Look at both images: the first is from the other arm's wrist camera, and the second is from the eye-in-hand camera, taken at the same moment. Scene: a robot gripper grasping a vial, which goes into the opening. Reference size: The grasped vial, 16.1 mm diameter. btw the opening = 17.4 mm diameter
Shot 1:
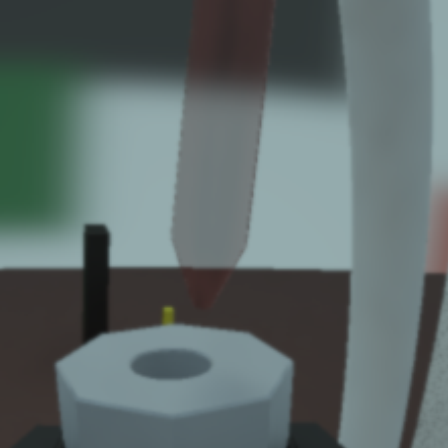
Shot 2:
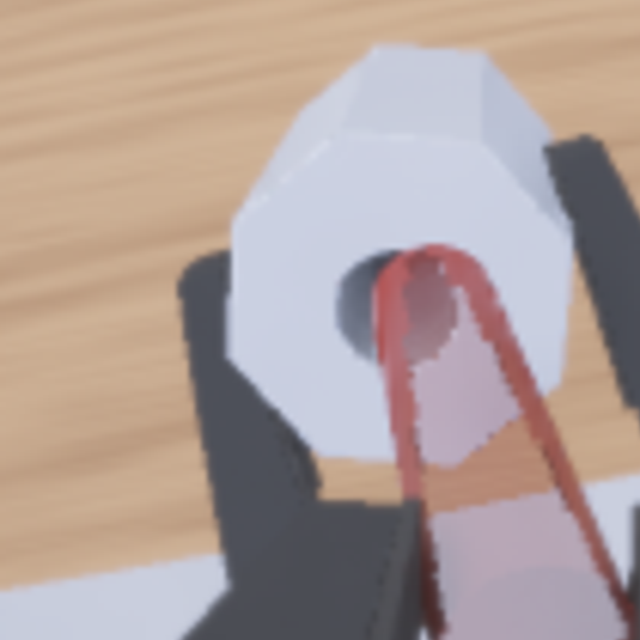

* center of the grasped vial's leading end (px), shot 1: (201, 306)
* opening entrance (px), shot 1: (171, 362)
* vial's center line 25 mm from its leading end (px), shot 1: (214, 191)
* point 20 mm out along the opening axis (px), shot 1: (169, 271)
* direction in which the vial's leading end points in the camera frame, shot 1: [-0.10, 0.93, 0.36]
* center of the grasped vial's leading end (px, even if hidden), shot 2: (425, 276)
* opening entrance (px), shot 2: (396, 311)
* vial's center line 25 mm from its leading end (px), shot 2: (441, 329)
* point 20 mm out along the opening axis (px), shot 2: (388, 352)
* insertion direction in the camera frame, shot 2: [-0.05, -0.26, 0.96]
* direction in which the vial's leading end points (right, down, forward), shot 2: [-0.16, -0.26, 0.95]
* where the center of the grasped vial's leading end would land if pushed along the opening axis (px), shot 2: (428, 257)
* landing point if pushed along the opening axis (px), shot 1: (202, 352)
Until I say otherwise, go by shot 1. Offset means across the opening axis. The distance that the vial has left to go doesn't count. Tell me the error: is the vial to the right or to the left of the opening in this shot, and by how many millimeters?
To the right, 6.8 millimeters
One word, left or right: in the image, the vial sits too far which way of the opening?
right
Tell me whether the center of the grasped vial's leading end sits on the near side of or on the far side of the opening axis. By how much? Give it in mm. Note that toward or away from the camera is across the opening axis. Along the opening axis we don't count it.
6.1 mm to the far side
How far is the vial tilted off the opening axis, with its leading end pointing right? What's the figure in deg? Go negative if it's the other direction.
-5.8
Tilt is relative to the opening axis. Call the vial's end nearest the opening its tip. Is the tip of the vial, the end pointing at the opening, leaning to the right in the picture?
No
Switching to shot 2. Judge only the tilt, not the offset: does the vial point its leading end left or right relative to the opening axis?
left
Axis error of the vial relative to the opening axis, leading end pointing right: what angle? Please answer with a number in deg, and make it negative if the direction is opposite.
-6.1
